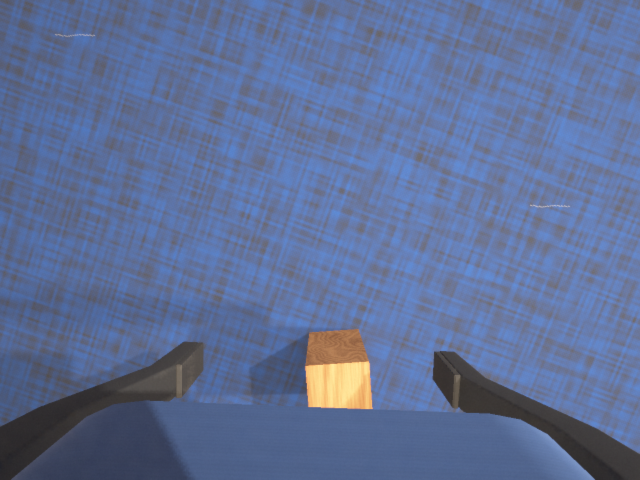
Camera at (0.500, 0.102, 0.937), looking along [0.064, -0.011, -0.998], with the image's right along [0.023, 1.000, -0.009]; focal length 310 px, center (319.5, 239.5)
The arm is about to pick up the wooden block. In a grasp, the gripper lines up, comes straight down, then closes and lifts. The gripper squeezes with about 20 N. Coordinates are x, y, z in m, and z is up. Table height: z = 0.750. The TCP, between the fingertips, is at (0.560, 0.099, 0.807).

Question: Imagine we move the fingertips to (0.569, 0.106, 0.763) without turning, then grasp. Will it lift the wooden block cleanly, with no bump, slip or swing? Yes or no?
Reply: Yes

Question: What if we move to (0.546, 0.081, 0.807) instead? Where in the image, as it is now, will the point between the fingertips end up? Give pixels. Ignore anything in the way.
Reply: (276, 330)

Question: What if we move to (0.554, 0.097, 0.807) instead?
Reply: (313, 345)

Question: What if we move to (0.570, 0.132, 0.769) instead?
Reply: (379, 345)

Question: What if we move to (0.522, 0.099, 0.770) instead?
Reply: (317, 261)

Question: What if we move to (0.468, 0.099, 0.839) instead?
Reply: (309, 117)

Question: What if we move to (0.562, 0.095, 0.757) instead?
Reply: (313, 324)
